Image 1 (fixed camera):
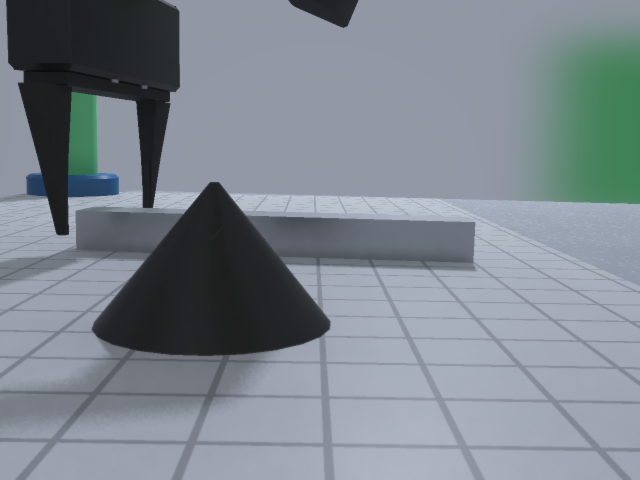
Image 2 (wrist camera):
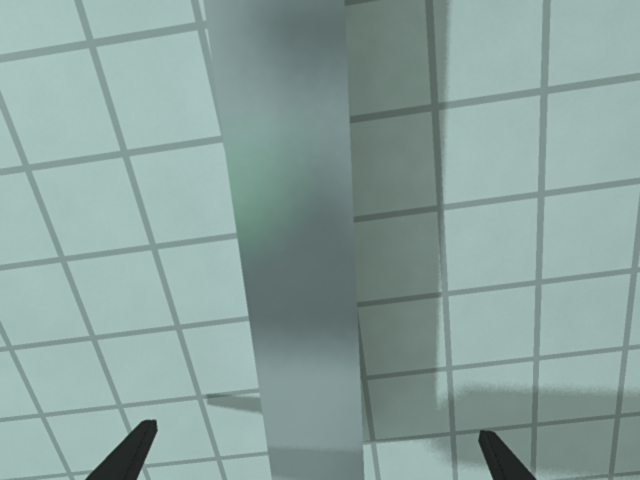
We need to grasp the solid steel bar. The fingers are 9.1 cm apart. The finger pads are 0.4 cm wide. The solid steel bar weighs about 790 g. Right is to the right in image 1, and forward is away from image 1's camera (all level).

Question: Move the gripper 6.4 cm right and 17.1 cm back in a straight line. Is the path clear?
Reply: No.
